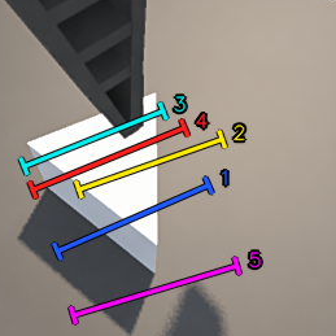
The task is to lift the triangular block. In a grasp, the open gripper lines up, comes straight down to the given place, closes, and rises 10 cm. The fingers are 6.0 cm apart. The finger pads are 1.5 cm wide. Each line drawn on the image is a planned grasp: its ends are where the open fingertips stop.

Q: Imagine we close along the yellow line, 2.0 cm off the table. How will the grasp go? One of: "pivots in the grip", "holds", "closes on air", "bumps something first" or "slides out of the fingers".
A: bumps something first
